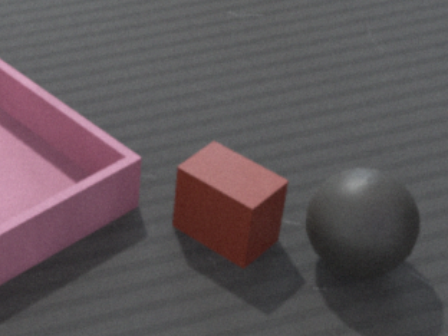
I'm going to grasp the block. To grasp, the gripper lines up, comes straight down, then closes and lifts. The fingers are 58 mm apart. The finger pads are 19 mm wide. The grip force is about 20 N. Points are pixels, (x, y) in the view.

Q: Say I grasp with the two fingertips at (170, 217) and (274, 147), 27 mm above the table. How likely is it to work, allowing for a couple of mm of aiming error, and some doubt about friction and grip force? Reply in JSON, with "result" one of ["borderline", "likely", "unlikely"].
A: {"result": "borderline"}
